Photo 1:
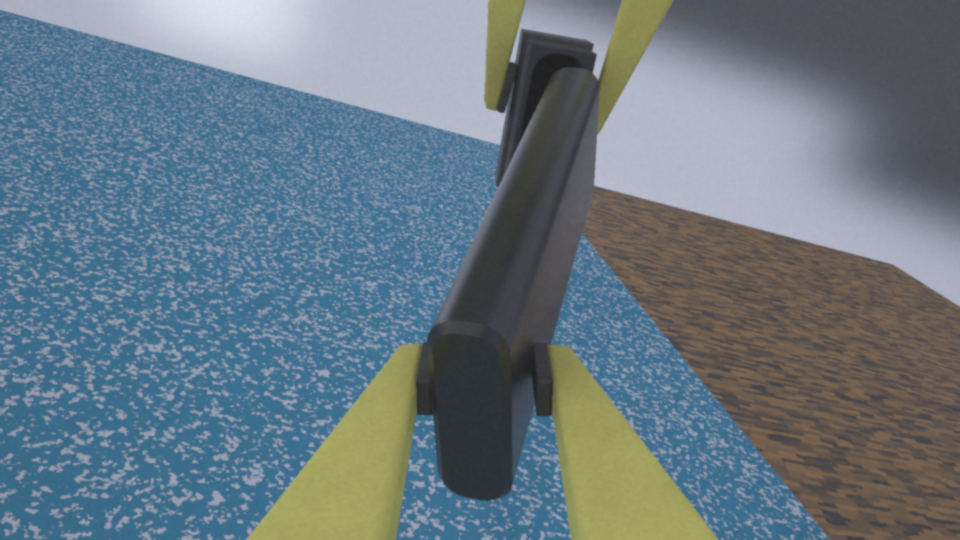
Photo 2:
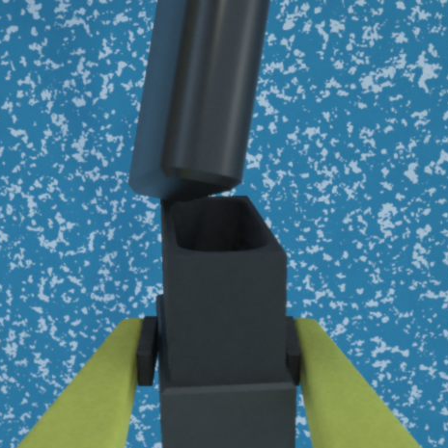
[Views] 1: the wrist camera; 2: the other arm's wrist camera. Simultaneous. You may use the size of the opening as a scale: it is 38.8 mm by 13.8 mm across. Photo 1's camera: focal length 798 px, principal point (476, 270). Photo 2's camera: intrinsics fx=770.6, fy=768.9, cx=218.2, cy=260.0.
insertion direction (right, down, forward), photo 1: [0.01, -0.34, 0.94]
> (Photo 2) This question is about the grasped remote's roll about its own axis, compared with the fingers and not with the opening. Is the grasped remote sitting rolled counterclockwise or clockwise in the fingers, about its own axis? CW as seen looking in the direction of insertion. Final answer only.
counterclockwise
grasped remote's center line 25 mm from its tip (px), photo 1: (556, 180)
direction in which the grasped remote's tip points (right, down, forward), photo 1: [0.25, -0.55, 0.80]
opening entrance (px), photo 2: (214, 220)
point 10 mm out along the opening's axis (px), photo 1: (551, 136)
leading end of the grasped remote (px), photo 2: (177, 191)
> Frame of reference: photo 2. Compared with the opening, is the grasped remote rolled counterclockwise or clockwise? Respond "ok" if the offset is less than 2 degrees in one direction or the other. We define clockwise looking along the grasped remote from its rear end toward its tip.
counterclockwise
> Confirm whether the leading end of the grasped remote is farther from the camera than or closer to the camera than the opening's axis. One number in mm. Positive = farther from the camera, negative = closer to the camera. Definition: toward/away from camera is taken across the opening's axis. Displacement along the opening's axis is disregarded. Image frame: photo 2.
-0.5
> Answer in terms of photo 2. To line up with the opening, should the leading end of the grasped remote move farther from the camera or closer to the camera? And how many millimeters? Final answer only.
0.5 mm farther
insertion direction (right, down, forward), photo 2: [0.01, 0.96, 0.28]
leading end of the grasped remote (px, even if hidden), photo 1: (572, 136)
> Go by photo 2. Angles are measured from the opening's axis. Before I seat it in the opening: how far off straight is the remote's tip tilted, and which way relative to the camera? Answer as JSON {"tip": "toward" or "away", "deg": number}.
{"tip": "toward", "deg": 18}
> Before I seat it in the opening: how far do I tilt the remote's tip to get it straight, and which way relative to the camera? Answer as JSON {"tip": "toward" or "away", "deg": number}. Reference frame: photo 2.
{"tip": "away", "deg": 18}
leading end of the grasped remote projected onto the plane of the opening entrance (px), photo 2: (178, 221)
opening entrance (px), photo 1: (548, 129)
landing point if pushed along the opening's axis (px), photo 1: (570, 132)
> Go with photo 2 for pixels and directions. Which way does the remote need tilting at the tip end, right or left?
Right
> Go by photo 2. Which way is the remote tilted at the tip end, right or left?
Left
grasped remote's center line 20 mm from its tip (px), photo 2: (196, 73)
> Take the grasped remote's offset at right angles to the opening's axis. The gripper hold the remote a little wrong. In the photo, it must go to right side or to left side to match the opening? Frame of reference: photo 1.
Left side
